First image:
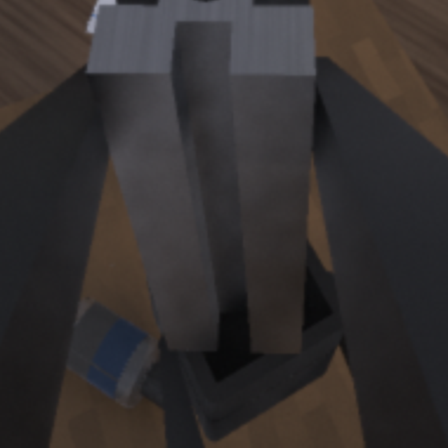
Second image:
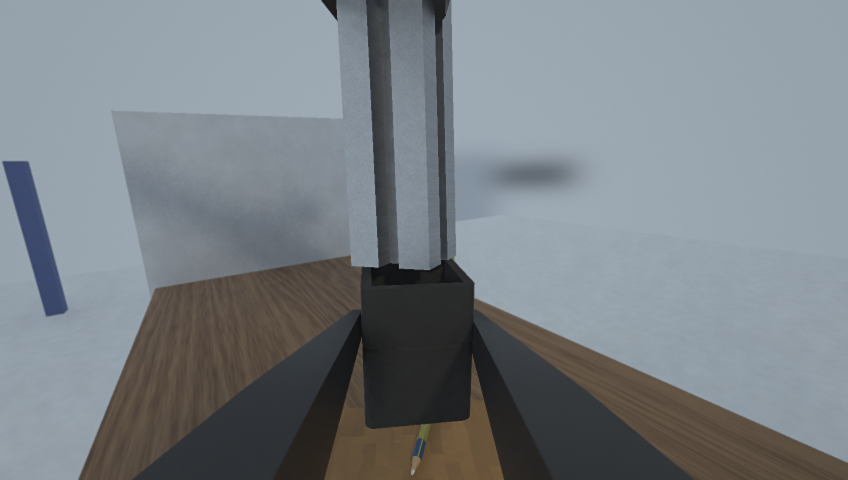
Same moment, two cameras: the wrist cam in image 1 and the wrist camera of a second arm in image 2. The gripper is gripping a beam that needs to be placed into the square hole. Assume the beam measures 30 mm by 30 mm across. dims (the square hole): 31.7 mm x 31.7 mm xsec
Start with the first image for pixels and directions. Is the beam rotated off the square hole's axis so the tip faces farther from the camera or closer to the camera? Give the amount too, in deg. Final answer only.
3° closer
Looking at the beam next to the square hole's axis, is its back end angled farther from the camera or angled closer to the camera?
farther
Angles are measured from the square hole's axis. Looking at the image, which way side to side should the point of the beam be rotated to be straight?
Left
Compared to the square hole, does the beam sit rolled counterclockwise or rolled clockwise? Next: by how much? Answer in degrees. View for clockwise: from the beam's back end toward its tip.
30° clockwise
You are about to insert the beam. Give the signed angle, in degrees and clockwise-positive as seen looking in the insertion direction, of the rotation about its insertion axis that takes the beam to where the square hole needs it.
-30°
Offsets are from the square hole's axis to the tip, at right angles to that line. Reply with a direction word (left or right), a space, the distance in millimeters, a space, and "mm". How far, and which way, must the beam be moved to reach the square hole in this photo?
right 1.8 mm
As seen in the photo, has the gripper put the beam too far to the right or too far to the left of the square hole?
It has put it too far to the left.
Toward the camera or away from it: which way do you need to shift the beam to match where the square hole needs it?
Away
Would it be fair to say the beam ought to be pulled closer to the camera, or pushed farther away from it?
pushed
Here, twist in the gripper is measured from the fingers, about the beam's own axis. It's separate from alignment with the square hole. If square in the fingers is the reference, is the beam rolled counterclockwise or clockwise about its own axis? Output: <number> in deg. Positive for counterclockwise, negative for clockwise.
-3
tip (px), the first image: (236, 283)
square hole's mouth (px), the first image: (244, 283)
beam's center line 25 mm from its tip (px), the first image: (232, 240)
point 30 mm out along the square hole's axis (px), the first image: (248, 241)
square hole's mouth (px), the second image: (412, 271)
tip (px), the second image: (406, 260)
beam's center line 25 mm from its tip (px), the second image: (404, 194)
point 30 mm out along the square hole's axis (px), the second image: (412, 192)
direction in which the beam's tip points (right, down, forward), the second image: [0.03, 0.99, 0.13]
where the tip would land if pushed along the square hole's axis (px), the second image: (406, 271)
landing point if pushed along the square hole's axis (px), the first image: (236, 289)
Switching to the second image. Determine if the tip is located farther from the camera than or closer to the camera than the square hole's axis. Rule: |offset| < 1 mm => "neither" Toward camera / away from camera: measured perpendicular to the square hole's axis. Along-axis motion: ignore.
neither
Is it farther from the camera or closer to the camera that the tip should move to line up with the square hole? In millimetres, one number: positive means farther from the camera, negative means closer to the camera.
+0.4
